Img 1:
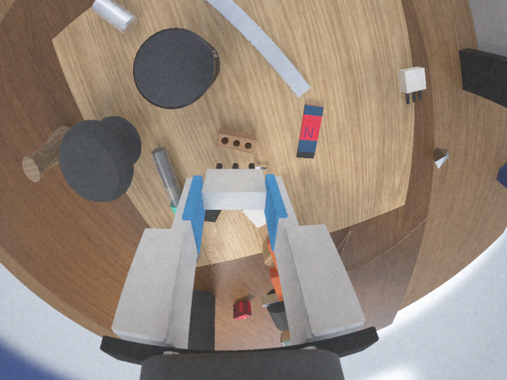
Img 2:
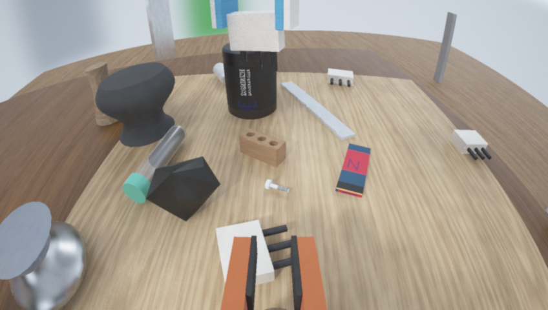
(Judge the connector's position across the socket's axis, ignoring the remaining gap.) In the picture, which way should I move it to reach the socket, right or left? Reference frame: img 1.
right

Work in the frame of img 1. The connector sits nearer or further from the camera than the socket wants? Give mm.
Nearer, 5.4 mm.

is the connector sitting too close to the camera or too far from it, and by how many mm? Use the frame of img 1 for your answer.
too close to the camera, 5.4 mm

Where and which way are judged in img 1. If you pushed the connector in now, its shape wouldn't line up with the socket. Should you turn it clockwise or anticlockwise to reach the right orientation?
Turn it clockwise.

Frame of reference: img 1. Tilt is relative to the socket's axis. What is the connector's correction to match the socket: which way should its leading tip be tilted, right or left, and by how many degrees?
Left, 2 degrees

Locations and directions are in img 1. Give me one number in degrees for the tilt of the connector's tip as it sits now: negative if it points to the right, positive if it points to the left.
-2°
